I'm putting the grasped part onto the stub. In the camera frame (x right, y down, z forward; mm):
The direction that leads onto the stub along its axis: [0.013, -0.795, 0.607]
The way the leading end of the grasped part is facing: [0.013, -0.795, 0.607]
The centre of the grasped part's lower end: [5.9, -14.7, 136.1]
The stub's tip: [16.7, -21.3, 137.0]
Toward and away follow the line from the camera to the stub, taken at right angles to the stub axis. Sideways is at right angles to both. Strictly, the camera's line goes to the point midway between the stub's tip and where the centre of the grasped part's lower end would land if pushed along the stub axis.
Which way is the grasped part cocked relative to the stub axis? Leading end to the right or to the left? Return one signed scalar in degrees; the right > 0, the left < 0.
0
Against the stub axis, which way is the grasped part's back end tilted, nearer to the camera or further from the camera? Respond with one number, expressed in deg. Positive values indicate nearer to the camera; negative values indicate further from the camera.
0
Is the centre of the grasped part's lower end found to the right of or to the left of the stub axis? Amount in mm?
Left, 11 mm
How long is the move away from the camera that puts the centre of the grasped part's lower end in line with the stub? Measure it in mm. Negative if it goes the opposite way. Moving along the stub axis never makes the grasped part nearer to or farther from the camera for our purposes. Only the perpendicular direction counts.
-2
